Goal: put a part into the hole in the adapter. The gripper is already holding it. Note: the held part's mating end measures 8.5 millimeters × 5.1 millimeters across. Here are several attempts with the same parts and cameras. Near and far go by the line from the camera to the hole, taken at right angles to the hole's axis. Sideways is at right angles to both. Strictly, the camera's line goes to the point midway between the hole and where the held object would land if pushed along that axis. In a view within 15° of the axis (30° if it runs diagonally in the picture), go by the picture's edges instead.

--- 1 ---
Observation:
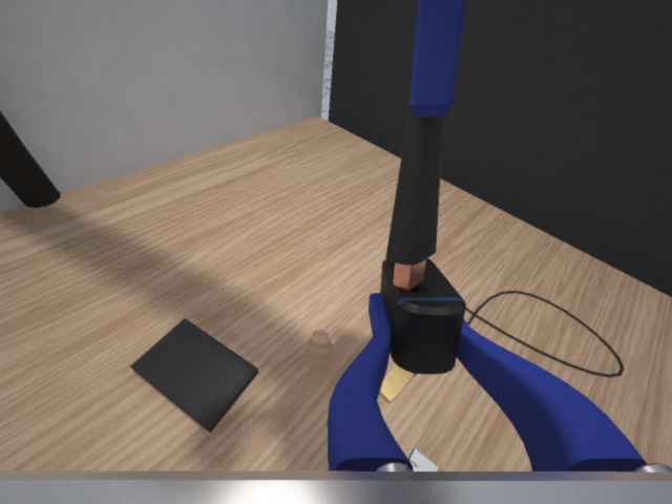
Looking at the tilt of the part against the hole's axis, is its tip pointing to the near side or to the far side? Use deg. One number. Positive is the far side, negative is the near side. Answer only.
0.7
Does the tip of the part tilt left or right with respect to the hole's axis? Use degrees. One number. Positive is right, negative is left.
-0.2
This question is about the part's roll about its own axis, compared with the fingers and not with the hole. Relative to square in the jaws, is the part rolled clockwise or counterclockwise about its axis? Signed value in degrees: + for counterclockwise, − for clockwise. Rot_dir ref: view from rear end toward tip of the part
-26.0
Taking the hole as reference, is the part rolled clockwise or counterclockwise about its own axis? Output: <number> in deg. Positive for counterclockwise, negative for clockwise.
-41.6
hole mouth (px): [414, 284]
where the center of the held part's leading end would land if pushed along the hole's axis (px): [408, 284]
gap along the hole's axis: 1 mm

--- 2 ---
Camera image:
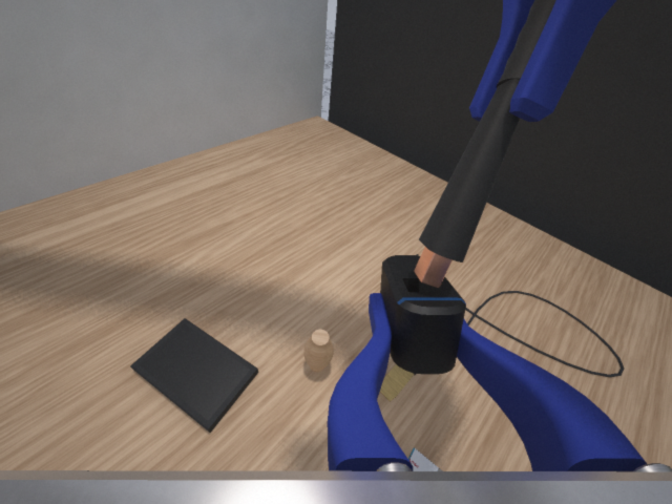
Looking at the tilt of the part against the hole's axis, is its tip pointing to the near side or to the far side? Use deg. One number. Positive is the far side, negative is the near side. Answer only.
-9.7
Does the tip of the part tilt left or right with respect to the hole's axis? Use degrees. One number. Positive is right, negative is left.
-16.3
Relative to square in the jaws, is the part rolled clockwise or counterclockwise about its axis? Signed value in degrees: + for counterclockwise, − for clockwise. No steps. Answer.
-12.4
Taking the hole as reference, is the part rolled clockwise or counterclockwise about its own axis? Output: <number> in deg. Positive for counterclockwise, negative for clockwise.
-2.9
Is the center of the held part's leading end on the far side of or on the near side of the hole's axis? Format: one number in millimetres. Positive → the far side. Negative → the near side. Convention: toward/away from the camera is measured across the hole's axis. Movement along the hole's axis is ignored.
-2
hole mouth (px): [414, 284]
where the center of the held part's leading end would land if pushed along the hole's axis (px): [424, 289]
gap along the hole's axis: 3 mm

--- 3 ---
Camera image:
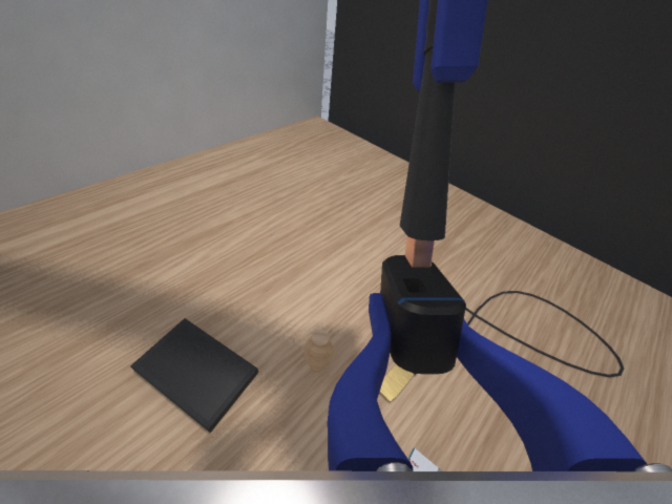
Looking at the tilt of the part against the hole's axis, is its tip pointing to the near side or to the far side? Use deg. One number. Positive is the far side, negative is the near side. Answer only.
0.0
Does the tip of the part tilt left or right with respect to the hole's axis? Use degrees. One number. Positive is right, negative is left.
0.0
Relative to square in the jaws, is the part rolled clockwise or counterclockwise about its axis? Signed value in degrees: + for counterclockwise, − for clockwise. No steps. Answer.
0.0
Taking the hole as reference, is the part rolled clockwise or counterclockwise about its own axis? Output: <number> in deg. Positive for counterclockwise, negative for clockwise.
0.0
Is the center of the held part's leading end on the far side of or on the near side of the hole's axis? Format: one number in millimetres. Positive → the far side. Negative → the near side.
0
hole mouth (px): [414, 284]
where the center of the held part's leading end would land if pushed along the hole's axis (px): [414, 284]
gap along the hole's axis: 7 mm

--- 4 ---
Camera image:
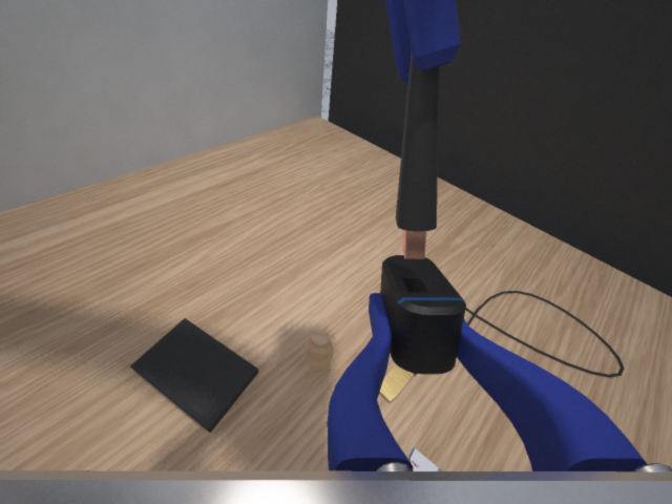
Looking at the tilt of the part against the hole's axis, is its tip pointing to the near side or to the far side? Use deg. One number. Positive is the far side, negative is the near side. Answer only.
0.9
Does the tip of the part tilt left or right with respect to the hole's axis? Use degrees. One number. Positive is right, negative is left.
2.3
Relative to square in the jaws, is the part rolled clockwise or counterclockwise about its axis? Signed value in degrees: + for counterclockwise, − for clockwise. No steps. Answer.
-7.7
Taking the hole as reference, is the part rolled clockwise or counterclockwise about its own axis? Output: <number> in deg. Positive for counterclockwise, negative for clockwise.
-7.7
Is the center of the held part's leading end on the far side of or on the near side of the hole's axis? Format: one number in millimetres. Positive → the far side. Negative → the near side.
-1
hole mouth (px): [414, 284]
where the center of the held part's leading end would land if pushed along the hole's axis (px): [409, 285]
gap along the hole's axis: 10 mm

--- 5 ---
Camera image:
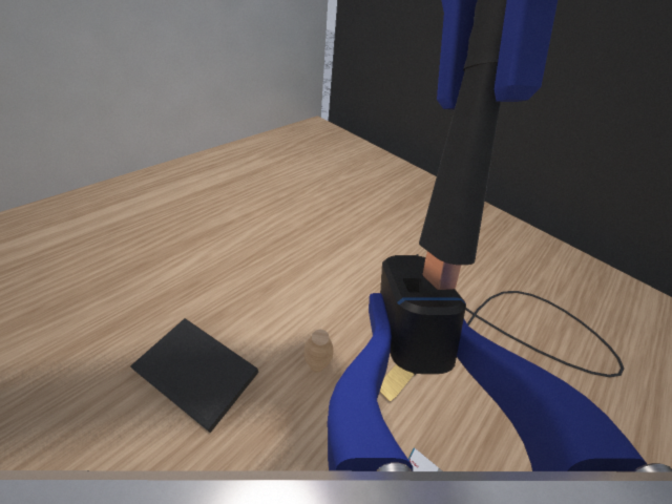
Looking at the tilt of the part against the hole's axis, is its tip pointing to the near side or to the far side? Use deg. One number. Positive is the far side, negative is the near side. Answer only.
0.2
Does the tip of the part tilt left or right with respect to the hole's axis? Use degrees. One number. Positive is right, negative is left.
-3.5
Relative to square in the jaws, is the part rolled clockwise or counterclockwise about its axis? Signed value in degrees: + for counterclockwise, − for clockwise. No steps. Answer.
-12.9
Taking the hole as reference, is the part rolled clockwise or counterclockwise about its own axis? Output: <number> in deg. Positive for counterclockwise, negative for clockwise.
11.8
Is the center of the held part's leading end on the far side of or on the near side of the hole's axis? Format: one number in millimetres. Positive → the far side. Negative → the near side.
-2
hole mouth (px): [414, 284]
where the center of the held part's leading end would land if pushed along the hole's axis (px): [436, 292]
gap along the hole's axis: 3 mm

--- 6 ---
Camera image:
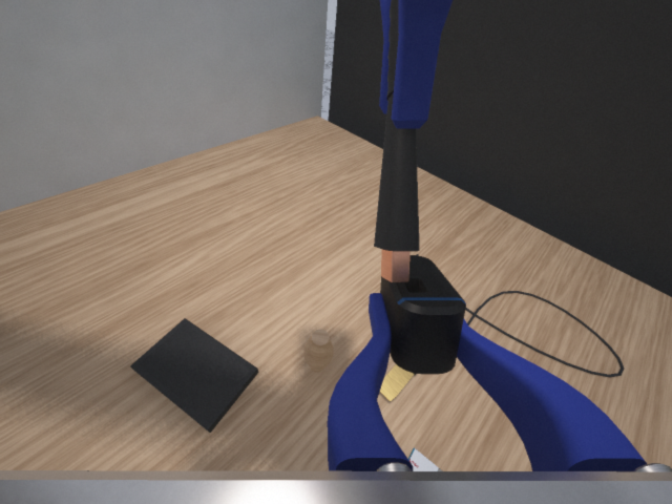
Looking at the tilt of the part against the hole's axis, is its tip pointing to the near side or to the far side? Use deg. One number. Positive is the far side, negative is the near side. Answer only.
-13.6
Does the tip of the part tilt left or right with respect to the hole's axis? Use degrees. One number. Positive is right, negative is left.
3.0
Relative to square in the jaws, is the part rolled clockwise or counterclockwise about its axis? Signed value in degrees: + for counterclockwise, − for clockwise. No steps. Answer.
10.3
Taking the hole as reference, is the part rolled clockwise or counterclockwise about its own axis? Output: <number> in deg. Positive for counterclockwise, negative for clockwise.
10.6
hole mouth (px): [414, 284]
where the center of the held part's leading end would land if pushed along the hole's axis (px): [393, 284]
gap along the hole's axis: 2 mm

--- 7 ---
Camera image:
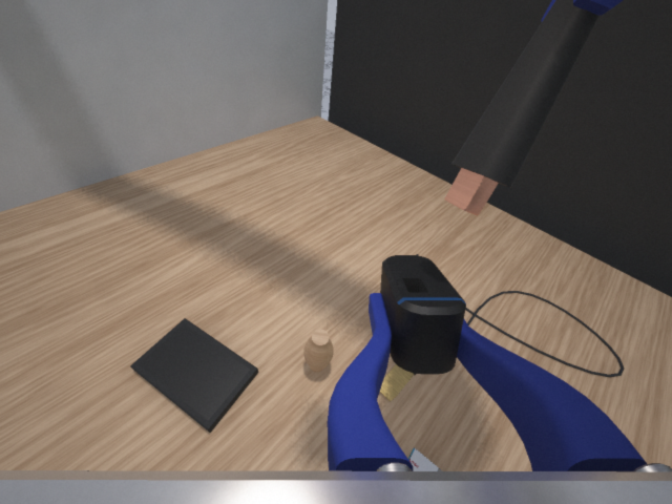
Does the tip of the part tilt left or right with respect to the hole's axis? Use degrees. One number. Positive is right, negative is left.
-21.0
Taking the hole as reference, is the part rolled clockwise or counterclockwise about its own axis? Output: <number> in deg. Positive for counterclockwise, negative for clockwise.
17.8
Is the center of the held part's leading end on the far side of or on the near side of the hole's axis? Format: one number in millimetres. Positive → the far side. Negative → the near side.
3
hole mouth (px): [414, 284]
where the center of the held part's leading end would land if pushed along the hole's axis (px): [448, 284]
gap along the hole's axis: 22 mm

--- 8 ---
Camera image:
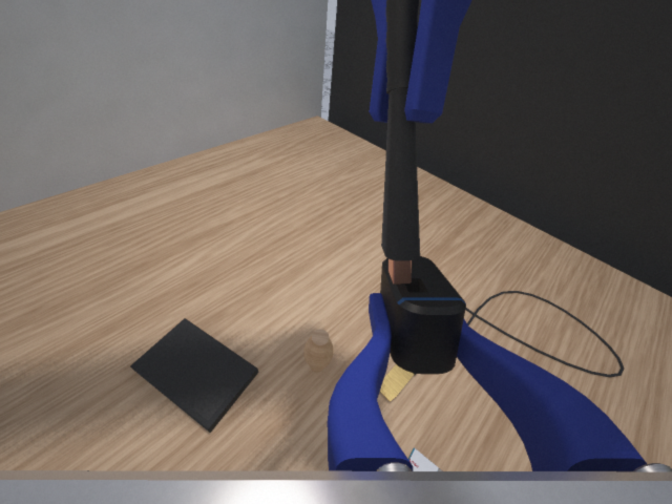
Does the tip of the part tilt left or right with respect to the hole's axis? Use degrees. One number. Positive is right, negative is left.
4.0
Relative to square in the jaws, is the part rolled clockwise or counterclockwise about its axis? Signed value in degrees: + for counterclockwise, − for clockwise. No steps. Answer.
-27.3
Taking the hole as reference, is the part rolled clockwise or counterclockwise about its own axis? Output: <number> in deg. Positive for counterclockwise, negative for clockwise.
-1.4
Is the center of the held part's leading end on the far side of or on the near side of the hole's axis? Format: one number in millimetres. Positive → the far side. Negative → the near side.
3
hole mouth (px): [414, 284]
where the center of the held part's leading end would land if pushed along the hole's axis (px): [399, 278]
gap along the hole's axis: 0 mm
